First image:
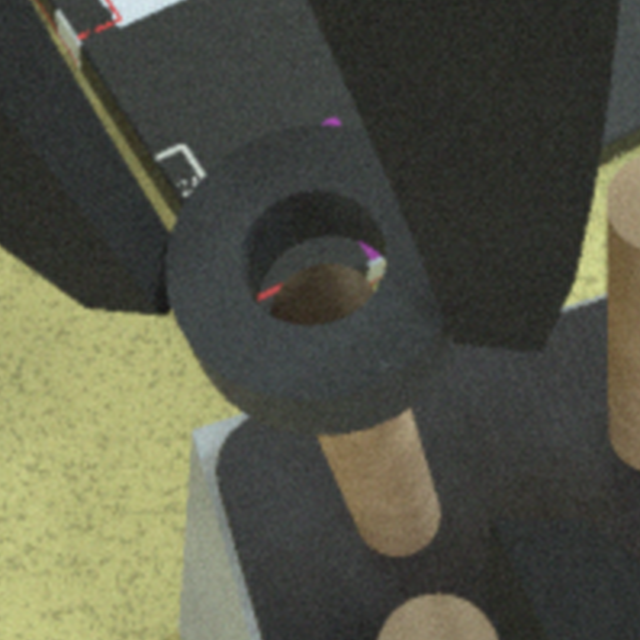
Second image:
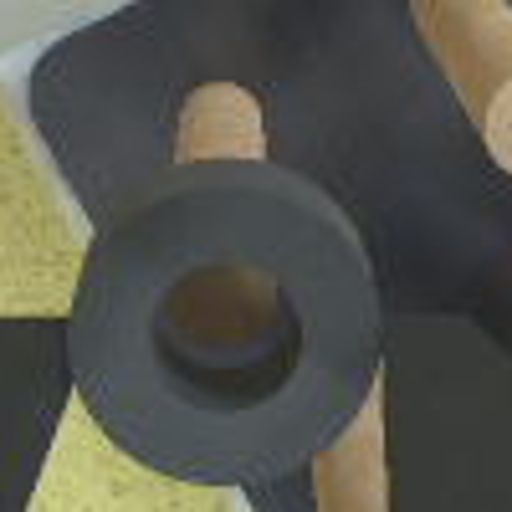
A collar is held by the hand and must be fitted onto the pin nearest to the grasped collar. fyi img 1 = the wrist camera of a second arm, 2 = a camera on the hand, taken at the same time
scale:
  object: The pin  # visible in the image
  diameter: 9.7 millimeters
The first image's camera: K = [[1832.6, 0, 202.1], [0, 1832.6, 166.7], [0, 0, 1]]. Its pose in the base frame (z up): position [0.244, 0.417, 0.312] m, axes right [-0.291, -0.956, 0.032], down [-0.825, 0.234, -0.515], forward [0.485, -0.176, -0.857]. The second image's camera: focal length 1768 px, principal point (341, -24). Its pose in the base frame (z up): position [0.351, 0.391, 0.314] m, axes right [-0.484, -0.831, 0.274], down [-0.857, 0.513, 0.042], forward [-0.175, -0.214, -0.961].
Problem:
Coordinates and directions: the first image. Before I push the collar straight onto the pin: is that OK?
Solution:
Yes. It's lined up and straight, so push it straight on.
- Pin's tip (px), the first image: (324, 314)
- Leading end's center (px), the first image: (327, 300)
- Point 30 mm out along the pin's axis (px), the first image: (266, 156)
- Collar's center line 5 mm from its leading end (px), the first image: (319, 276)
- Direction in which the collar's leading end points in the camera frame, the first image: [0.20, 0.45, 0.87]
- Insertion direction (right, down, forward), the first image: [0.20, 0.45, 0.87]
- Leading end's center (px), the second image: (225, 299)
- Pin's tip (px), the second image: (218, 293)
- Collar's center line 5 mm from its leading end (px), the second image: (225, 320)
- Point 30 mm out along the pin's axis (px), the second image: (217, 441)
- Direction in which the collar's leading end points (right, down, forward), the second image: [-0.07, -0.16, 0.99]
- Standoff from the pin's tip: 2.6 mm
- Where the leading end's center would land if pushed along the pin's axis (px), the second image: (225, 289)
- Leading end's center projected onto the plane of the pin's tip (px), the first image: (331, 311)

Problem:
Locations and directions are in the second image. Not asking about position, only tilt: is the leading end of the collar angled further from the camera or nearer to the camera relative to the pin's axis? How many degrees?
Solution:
0°
